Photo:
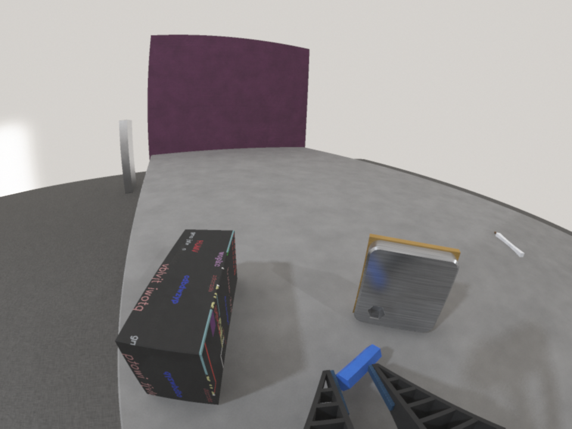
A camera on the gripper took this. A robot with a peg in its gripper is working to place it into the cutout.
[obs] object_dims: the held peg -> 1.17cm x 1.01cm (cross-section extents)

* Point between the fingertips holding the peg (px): (350,370)
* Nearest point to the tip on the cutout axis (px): (370,349)
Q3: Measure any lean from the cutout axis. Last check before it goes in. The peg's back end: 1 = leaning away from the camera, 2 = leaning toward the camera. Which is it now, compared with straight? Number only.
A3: 2
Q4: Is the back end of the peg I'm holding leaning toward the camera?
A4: Yes.
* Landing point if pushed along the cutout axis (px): (379,314)
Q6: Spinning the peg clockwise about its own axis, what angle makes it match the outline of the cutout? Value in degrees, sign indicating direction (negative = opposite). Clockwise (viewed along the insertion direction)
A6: 1
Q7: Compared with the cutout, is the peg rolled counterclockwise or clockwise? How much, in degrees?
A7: Counterclockwise, 1 deg
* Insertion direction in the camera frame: [0.36, -0.32, 0.88]
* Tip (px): (374,351)
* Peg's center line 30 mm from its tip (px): (346,378)
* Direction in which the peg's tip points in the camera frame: [0.73, -0.10, 0.68]
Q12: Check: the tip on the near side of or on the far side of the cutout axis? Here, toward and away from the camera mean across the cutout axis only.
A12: Far side
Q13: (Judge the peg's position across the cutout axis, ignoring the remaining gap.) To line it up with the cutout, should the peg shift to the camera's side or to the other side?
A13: the camera's side
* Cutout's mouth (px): (376,312)
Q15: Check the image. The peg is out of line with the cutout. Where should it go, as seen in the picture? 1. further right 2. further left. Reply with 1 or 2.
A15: 2
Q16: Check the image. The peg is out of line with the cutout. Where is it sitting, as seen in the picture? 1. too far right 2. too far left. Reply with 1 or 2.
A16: 1
